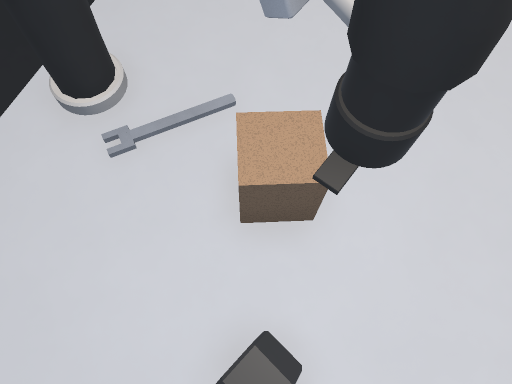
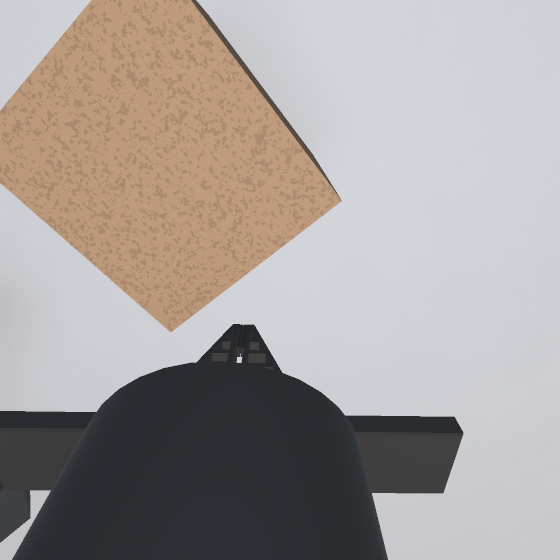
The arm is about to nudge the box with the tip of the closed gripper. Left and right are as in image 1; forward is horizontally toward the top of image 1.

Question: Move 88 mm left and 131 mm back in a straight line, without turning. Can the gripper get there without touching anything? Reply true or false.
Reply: true
